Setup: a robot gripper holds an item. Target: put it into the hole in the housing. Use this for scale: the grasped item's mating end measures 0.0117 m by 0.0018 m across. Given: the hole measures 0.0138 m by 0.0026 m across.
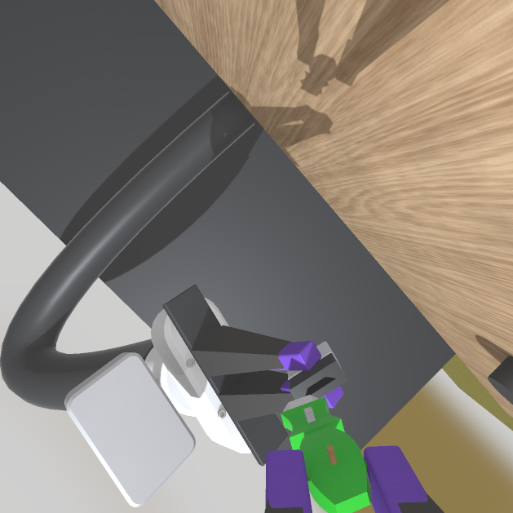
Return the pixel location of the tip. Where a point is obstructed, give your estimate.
x=299, y=401
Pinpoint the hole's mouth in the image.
x=318, y=385
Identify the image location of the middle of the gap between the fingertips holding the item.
x=333, y=468
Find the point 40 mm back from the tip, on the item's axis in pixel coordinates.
x=343, y=485
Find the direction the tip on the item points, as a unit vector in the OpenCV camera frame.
[-0.14, 0.11, 0.98]
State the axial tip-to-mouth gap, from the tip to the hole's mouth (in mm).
20.6 mm
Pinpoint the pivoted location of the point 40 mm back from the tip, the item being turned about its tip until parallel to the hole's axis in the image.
x=317, y=504
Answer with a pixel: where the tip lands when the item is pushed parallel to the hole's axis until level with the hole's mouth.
x=294, y=373
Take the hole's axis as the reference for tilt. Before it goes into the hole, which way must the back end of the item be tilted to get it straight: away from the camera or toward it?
The back end must be tilted 3° away from the camera.
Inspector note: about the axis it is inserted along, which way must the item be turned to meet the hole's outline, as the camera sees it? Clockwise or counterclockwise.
counterclockwise
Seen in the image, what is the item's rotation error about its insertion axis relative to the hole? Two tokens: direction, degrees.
clockwise 17
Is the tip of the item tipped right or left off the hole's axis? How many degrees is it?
Left, 8°
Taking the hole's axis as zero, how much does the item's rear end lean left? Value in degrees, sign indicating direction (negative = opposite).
-8
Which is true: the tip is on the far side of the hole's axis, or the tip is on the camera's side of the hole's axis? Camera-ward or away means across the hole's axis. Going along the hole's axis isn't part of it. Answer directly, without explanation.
Camera's side
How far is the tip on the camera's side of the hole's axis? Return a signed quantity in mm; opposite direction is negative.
6.6
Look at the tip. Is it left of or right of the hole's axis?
Left
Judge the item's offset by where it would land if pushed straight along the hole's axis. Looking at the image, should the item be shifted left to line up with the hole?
No
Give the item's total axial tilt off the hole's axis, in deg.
9°
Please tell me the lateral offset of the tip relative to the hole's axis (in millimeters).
10.0 mm
